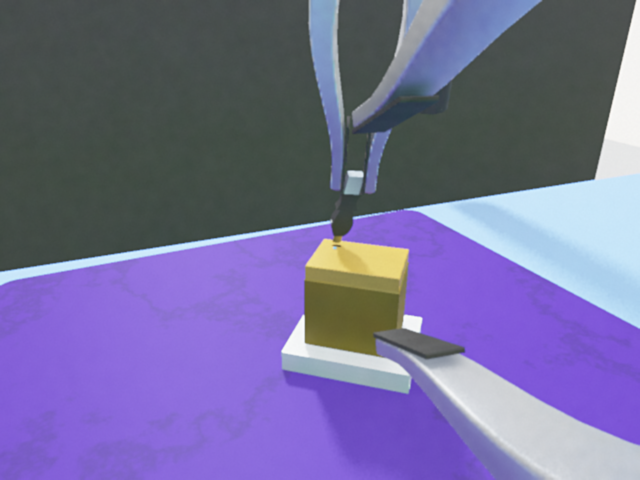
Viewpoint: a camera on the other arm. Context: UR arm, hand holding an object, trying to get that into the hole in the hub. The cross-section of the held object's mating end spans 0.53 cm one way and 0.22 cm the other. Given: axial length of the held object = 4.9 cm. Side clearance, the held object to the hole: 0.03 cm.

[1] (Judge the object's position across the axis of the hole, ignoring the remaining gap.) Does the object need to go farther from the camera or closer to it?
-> Closer to the camera, by 3 mm.

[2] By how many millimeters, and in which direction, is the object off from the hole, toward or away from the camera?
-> 3 mm away from the camera

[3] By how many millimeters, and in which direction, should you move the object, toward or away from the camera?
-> 3 mm toward the camera

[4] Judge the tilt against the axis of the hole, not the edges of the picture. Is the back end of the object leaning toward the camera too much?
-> Yes

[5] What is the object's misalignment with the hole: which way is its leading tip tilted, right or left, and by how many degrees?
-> Left, 11 degrees

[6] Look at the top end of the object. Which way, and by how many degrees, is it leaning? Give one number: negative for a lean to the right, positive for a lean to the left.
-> -11°
